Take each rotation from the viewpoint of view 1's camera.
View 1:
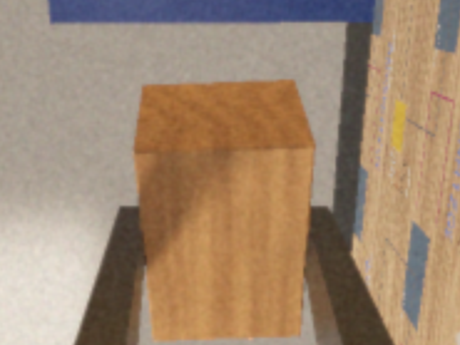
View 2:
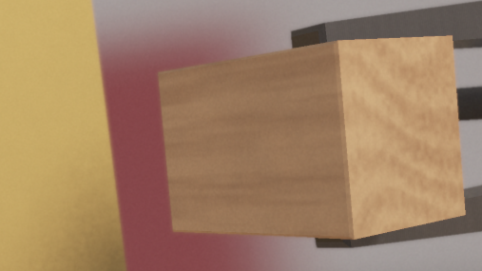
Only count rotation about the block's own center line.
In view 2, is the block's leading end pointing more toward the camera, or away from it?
Toward
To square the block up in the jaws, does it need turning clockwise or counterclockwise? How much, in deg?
2° clockwise
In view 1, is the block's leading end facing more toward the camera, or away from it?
Away
